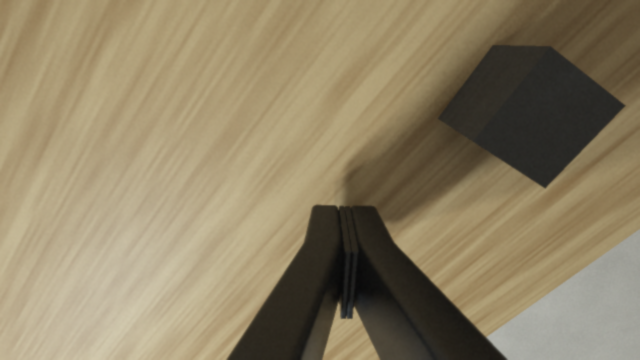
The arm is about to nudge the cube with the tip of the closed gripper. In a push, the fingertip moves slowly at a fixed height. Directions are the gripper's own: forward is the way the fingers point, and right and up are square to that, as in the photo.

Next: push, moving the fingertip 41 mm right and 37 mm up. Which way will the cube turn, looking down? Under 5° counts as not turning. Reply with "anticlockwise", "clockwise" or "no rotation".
no rotation

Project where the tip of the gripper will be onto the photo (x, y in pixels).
(482, 133)
